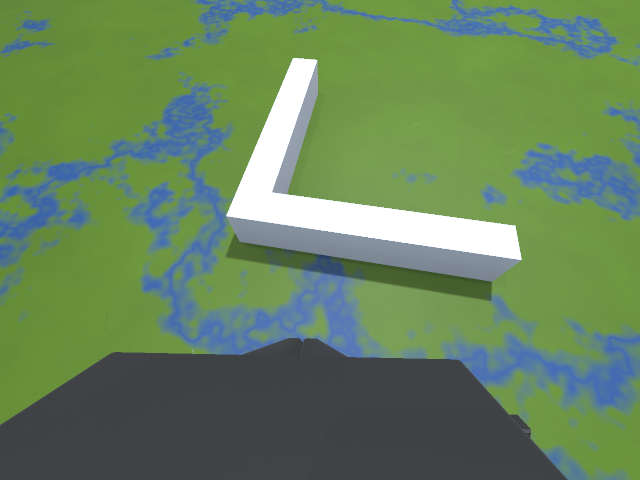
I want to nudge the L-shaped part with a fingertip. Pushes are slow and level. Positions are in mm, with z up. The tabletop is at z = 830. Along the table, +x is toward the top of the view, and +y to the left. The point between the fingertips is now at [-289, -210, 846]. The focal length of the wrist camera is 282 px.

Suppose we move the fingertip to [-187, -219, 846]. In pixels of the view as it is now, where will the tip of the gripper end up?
[322, 174]

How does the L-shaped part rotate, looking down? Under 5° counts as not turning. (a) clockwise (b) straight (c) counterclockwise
b

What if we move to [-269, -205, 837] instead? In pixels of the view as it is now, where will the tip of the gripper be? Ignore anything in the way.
[294, 311]

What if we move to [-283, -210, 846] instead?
[303, 336]

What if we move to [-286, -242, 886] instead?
[396, 319]
